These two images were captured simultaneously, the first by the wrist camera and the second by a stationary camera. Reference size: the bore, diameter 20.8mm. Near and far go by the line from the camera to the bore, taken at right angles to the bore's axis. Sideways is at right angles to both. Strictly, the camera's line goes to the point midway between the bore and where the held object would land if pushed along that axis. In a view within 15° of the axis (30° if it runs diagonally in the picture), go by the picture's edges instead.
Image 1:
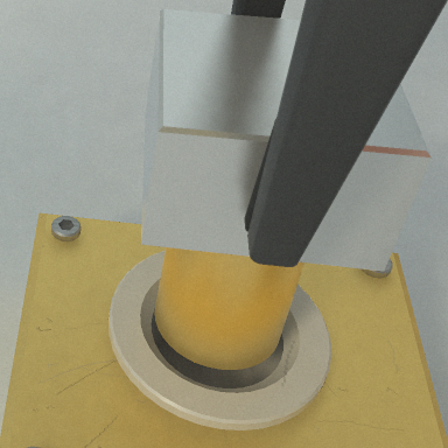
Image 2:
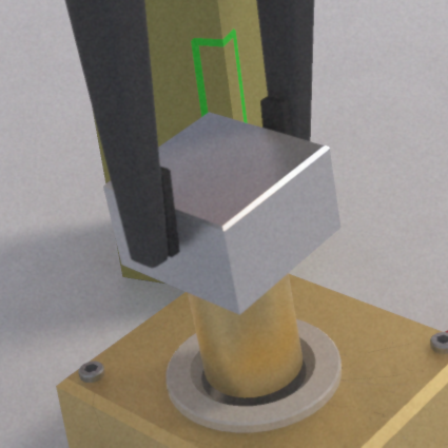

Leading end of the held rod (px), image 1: (216, 320)
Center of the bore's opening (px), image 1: (218, 324)
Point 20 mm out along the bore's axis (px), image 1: (244, 238)
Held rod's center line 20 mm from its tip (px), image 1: (240, 226)
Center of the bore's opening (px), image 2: (252, 365)
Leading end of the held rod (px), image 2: (253, 363)
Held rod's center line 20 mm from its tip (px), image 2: (237, 281)
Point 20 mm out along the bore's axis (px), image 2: (240, 279)
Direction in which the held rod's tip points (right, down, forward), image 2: [0.17, 0.88, 0.44]
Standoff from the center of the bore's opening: 1 mm
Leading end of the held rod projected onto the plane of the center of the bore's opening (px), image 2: (253, 366)
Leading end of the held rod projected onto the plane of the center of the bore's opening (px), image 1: (215, 323)
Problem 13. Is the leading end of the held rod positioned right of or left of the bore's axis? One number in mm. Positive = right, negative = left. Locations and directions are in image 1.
-1
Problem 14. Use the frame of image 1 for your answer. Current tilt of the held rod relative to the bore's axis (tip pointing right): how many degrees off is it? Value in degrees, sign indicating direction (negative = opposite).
1.3
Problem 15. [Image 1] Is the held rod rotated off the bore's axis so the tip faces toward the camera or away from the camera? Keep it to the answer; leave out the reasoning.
Toward
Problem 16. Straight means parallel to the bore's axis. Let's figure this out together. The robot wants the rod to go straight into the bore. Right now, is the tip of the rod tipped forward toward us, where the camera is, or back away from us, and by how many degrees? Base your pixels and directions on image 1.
Forward toward us, 3.6 degrees.
